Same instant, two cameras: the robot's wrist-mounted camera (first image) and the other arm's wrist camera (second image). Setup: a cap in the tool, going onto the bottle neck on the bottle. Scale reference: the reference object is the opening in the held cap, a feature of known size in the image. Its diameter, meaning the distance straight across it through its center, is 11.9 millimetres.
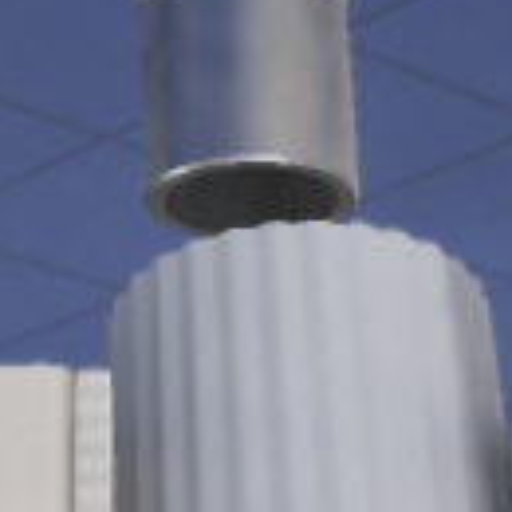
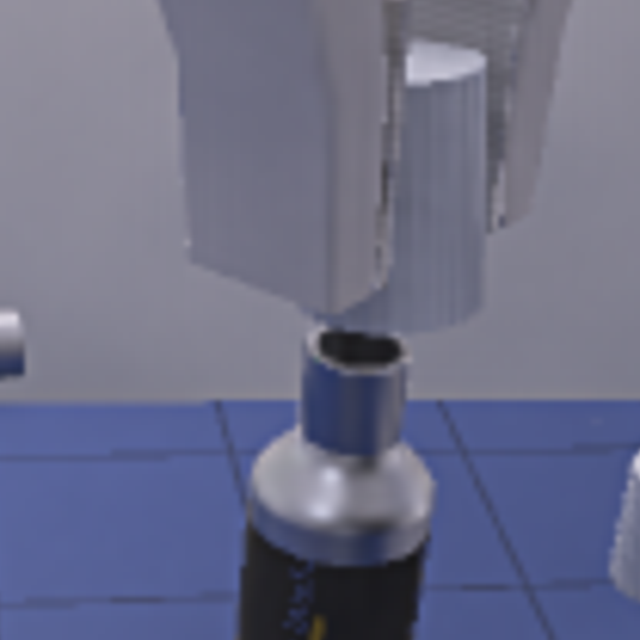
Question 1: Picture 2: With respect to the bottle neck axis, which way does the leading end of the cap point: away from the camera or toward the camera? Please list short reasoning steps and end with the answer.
If it were straight, the cap would be seen about 64° from end-on
It's seen about 70° from end-on
Its back end leans 70 - 64 = 6° away from the camera, so its leading end points toward the camera
=> Toward
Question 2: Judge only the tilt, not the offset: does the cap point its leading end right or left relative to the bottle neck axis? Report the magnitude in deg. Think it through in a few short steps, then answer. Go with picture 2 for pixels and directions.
Leading end at [391, 301]
10 mm back along its center line: [390, 197]
If it were straight, that would be at [404, 201]
The difference has a component of 14.4 px left
At about 11.08 px/mm, that's 14.4 / 11.08 = 1.3 mm
Its back end leans asin(1.3 / 10) = 7° that way, so its leading end points right
=> Right, 7 degrees
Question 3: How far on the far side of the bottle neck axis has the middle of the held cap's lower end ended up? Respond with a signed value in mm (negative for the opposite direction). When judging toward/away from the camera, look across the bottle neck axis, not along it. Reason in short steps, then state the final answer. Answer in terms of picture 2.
Picture 2: leading end at [391, 301], bottle neck at [359, 346]
Picture 1: leading end at [298, 322], bottle neck at [251, 202]
Let g be the gap along the axis, d the offset away from picture 2's camera, and s the offset to the right in picture 2
s ≈ 2.5 mm
In picture 2 it looks 4.5 mm out along the axis: 0.89 g + 0.46 d = 4.5
In picture 1 it looks 1.9 mm across the axis (right is positive): 0.87 d + 0.5 s = 1.9
Solving: g = 4.7 mm, d = 0.7 mm
=> 0.7
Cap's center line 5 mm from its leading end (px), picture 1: [307, 437]
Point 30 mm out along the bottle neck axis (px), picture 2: [396, 33]
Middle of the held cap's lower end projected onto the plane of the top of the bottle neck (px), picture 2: [385, 346]
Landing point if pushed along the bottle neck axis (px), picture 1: [292, 215]
